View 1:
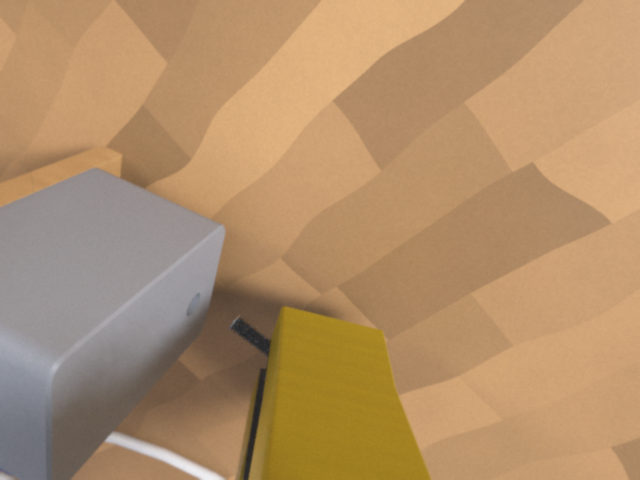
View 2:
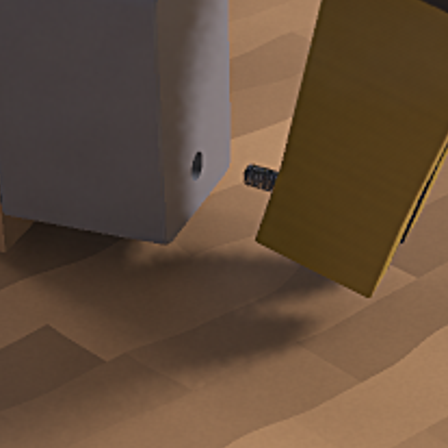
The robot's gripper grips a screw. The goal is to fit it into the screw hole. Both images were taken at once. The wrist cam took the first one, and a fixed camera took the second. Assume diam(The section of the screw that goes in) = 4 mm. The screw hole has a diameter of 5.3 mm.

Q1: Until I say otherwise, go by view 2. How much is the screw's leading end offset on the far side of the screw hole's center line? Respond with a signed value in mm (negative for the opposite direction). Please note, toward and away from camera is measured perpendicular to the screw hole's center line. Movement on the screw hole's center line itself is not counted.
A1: 0
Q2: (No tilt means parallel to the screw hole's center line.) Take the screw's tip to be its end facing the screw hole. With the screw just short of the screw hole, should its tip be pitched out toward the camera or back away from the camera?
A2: Out toward the camera
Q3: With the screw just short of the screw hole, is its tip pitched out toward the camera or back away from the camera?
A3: Back away from the camera
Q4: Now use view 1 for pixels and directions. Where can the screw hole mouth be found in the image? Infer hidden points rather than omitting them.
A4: [193, 304]
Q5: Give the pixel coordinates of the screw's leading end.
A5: [234, 322]
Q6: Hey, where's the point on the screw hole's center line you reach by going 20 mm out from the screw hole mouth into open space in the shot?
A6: [278, 345]
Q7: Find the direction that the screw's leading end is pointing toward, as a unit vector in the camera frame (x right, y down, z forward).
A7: [-0.80, -0.60, 0.03]
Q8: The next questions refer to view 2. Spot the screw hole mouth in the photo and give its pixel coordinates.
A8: [197, 166]
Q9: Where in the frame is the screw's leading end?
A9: [248, 174]
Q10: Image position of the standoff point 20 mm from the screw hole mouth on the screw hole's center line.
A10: [304, 185]
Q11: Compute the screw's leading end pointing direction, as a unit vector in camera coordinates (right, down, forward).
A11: [-0.84, -0.28, 0.47]
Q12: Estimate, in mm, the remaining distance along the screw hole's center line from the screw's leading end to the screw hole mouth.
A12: 10 mm
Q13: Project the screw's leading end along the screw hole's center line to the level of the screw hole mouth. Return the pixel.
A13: [198, 165]
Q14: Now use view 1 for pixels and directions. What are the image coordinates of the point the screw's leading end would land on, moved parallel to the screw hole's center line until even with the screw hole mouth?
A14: [194, 302]
